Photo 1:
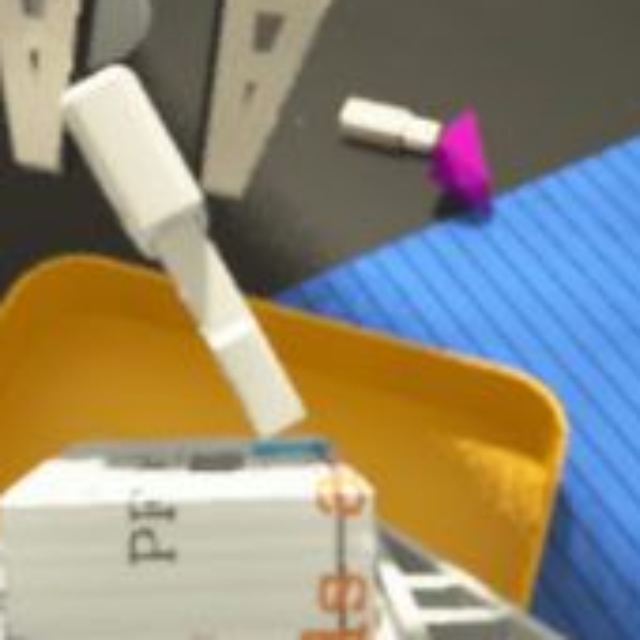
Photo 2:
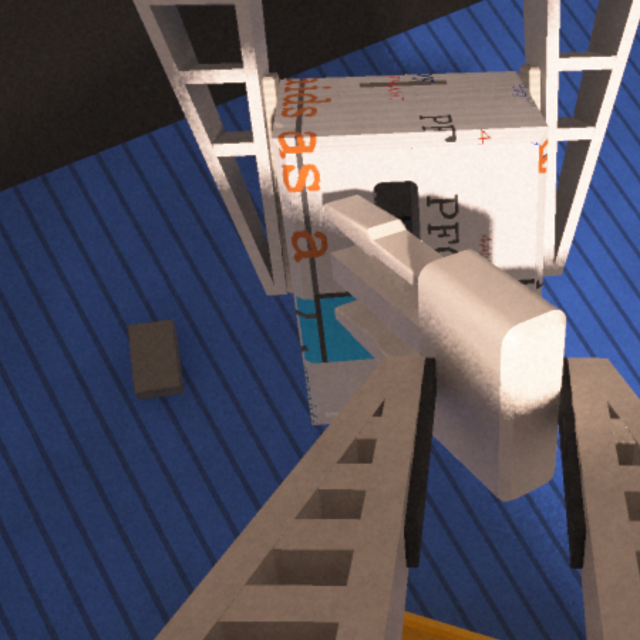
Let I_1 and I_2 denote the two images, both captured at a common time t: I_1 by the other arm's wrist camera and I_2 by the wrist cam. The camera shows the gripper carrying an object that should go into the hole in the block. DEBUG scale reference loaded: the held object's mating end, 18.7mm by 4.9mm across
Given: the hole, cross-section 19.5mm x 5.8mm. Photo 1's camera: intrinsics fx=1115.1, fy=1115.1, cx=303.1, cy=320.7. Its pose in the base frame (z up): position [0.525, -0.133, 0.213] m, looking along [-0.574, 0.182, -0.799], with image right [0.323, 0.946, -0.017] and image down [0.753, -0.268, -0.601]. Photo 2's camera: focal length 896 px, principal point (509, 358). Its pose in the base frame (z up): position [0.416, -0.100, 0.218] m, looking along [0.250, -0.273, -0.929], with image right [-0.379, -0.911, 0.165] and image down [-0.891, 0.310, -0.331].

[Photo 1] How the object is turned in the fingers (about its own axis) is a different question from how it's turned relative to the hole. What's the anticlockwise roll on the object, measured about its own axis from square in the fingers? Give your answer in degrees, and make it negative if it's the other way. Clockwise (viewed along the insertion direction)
-1
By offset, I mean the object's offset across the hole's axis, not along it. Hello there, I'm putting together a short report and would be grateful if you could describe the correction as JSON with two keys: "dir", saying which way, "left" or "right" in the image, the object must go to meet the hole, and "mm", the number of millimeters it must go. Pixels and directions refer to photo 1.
{"dir": "left", "mm": 6.9}
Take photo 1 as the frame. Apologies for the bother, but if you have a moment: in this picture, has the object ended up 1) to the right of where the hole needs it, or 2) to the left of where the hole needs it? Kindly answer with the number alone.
1
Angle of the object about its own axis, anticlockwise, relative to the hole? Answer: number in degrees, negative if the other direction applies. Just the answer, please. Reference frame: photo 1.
0
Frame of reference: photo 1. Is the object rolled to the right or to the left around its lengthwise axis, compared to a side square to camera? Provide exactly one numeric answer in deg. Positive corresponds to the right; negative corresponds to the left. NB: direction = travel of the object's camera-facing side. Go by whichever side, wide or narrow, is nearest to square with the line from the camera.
0
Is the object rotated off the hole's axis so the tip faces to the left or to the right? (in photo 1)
Right
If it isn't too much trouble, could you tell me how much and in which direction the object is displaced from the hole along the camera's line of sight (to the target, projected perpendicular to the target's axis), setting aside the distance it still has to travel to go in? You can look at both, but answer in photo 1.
1.2 mm toward the camera
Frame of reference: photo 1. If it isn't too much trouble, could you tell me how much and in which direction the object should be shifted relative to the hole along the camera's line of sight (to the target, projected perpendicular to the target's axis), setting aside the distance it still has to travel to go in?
1.2 mm away from the camera
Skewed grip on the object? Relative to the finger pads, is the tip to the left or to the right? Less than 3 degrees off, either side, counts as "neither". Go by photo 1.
Right
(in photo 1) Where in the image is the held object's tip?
(281, 422)
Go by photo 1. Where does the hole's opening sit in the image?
(217, 462)
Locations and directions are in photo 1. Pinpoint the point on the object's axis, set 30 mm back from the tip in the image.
(143, 177)
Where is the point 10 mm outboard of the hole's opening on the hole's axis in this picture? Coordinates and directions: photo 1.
(215, 369)
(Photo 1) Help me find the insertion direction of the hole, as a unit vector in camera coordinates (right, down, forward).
[0.02, 1.00, -0.01]
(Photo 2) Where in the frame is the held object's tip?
(347, 258)
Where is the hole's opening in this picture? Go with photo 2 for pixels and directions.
(399, 249)
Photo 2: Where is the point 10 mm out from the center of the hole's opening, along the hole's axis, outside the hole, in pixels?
(404, 286)
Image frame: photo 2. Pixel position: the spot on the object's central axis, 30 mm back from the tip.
(484, 373)
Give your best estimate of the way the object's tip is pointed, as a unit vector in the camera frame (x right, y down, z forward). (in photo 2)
[-0.61, -0.48, 0.64]
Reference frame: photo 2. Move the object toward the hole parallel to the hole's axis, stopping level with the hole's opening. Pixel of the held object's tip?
(346, 243)
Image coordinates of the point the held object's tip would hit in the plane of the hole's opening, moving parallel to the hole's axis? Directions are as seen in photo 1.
(281, 461)
